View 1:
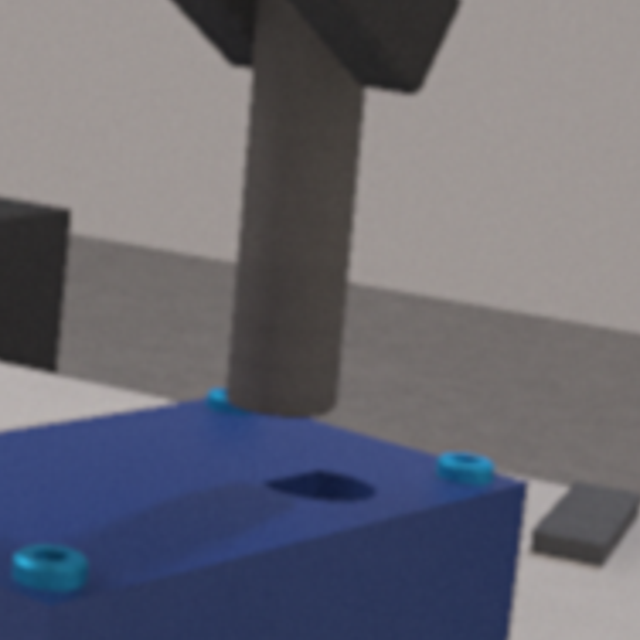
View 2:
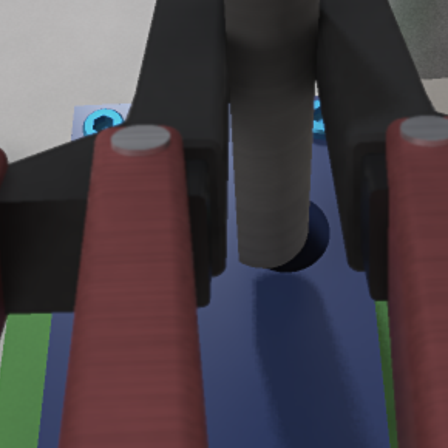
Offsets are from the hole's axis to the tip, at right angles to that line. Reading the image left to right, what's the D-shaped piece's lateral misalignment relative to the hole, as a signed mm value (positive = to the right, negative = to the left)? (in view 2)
-3.3 mm

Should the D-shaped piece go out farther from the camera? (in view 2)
Yes

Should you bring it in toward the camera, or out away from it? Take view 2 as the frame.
Out away from it

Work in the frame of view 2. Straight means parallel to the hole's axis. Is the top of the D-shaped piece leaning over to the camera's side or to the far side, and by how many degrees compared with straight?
To the camera's side, 3 degrees.

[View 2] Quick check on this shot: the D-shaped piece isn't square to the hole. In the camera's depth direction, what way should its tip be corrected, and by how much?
Toward the camera, 3°

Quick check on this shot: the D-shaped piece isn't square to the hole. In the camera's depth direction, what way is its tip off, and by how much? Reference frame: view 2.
Away from the camera, 3°
